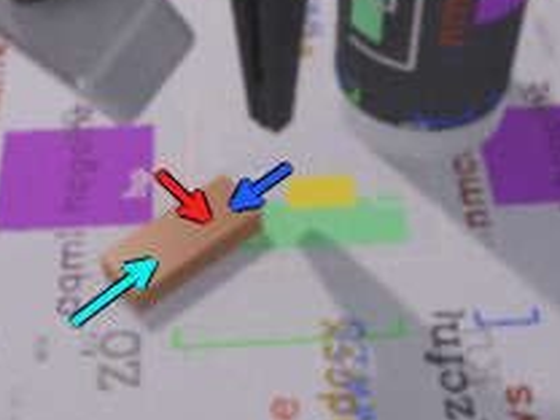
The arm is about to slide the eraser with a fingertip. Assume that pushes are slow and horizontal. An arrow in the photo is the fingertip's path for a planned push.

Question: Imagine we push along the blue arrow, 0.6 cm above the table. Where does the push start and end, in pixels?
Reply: From (286, 168) to (235, 204)

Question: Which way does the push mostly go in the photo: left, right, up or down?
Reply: left

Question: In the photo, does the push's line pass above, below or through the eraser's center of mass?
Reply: Through it

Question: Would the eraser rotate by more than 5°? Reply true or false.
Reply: false
